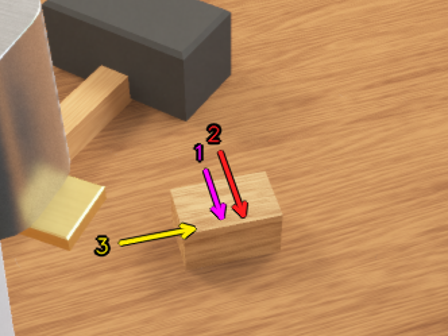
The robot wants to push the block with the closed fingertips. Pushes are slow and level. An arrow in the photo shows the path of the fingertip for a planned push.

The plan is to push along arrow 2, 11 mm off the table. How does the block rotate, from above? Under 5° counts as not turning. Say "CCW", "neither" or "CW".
CW
